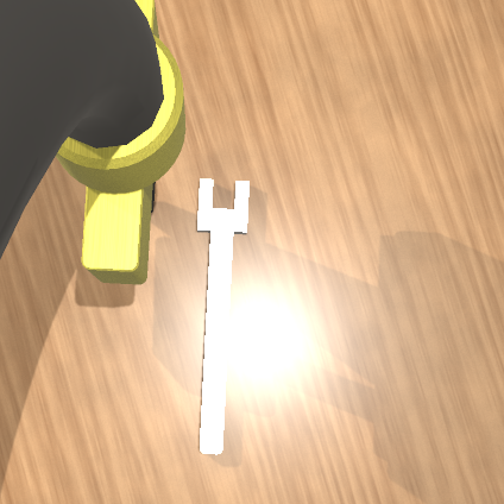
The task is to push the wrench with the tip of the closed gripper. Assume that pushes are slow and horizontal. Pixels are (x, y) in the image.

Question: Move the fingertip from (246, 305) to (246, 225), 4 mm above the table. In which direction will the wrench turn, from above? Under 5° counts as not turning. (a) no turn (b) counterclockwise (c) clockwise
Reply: a
